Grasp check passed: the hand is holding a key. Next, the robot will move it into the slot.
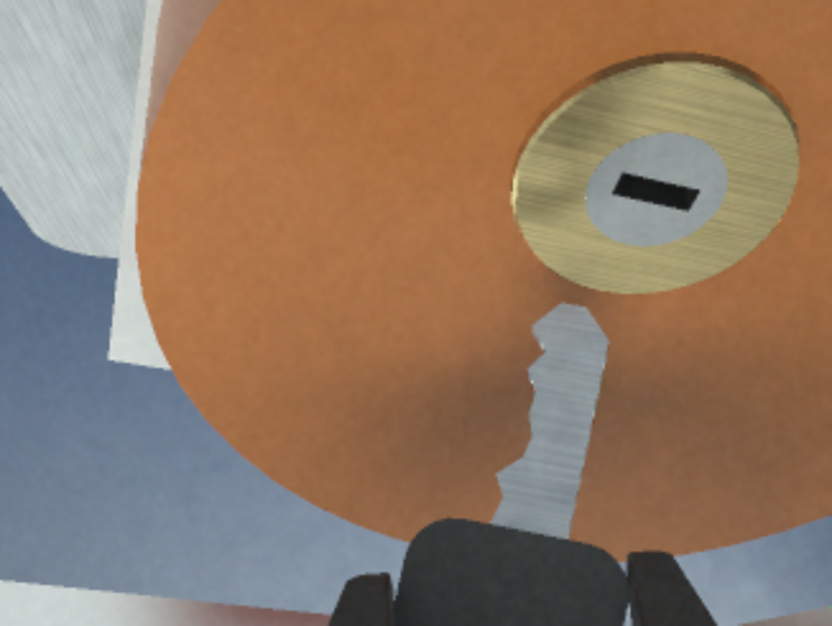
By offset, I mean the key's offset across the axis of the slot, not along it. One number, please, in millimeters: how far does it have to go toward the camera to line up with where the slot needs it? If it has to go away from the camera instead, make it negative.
+6 mm
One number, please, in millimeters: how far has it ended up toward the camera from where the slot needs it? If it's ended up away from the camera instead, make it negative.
-6 mm
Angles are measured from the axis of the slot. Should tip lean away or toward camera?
away
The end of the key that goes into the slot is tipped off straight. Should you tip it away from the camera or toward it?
away
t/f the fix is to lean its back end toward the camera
true
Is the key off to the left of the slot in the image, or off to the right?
It's off to the left.
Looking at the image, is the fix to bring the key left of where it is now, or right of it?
The fix is to bring it right.
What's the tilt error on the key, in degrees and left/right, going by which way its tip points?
20.4° right
